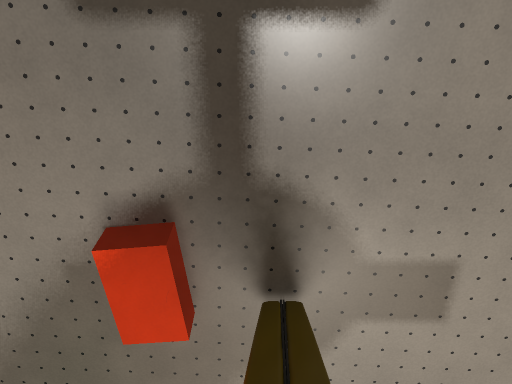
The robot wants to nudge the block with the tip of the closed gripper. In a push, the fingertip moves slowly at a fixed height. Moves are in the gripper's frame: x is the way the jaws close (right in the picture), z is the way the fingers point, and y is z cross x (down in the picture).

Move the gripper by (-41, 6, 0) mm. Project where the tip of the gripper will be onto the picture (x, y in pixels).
(155, 322)

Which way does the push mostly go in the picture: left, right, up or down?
left

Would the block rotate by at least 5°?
Yes.
